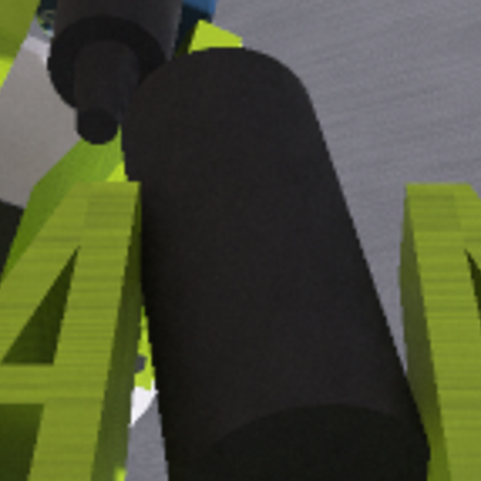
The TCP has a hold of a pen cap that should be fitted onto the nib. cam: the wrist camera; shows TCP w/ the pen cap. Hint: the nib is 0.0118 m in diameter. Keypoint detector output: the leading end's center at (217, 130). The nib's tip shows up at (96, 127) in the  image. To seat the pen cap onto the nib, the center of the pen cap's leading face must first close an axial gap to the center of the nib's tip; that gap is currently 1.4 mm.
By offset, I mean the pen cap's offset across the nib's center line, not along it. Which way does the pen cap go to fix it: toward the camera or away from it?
Away from the camera, 2 mm.
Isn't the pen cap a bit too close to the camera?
Yes
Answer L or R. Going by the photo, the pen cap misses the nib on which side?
R
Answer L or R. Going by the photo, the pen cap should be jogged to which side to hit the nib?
L
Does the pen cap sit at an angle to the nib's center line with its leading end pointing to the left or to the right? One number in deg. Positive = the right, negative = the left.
-10
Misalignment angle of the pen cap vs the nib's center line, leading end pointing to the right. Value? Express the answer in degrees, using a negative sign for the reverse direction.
-10
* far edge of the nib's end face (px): (95, 144)
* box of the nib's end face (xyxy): [75, 108, 118, 144]
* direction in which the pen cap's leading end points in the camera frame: [-0.16, -0.61, 0.77]
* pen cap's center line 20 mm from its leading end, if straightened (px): (208, 283)
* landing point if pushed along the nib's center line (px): (218, 120)
